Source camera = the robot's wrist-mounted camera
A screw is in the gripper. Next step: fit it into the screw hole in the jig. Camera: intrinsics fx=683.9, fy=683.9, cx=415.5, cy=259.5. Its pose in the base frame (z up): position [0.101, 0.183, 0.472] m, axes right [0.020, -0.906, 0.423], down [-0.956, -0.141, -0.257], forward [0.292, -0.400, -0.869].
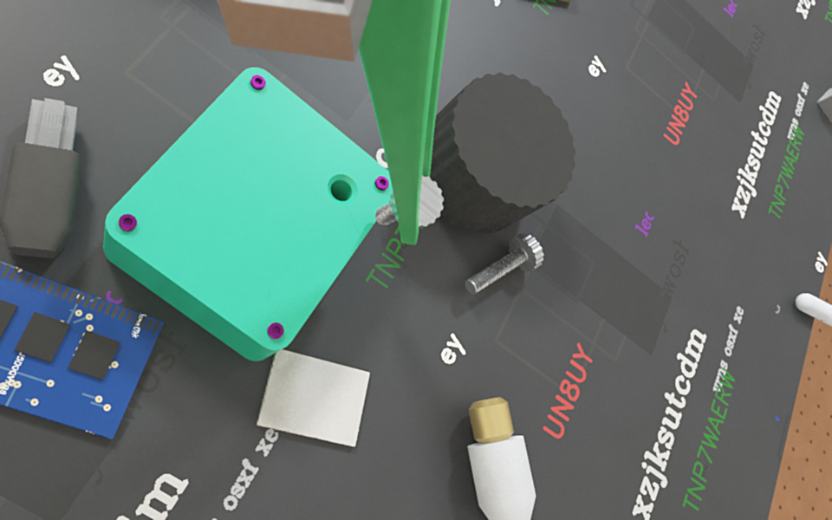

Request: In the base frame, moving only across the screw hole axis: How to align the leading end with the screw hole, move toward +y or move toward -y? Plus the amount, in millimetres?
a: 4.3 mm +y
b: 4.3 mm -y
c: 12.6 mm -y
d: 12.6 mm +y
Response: d
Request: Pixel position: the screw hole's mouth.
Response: [342, 189]
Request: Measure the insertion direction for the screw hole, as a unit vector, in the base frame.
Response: [0.00, 0.00, -1.00]
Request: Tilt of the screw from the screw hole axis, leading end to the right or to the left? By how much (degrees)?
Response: Right, 4°
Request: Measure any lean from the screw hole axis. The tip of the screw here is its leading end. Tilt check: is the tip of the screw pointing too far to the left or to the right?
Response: right
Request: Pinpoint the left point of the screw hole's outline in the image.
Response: [331, 187]
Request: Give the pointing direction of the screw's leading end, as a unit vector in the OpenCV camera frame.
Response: [-0.35, 0.07, 0.93]
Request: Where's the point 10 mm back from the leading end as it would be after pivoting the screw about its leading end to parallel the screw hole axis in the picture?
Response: [396, 205]
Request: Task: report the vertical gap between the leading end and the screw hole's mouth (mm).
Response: 3.9 mm
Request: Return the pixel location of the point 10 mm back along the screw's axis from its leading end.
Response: [393, 211]
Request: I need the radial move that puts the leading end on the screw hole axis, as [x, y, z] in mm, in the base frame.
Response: [8.0, 12.6, 0.0]
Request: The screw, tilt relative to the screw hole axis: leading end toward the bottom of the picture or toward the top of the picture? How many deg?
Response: Up, 11°
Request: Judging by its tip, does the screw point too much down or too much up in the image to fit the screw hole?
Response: up
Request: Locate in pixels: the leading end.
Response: [383, 215]
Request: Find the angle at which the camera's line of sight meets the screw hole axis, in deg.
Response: 29°
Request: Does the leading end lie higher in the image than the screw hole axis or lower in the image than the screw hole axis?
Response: Lower
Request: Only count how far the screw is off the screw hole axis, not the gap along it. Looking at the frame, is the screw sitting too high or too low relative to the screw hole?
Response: Too low
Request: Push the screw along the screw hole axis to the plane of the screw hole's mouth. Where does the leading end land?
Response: [379, 219]
